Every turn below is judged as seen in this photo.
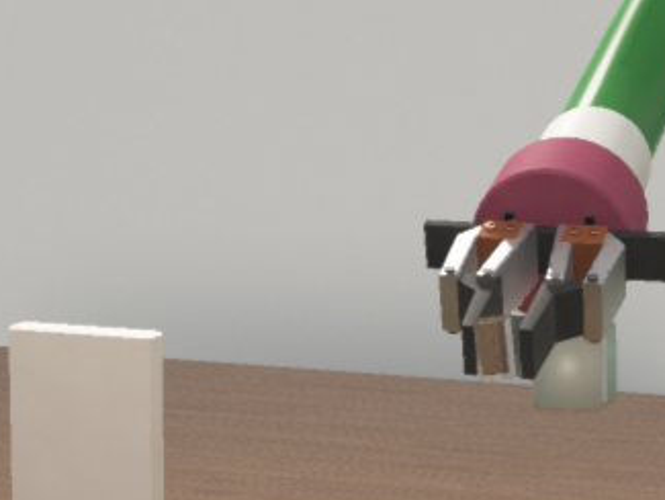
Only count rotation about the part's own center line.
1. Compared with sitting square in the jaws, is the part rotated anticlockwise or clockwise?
anticlockwise
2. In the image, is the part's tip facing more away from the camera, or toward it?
toward
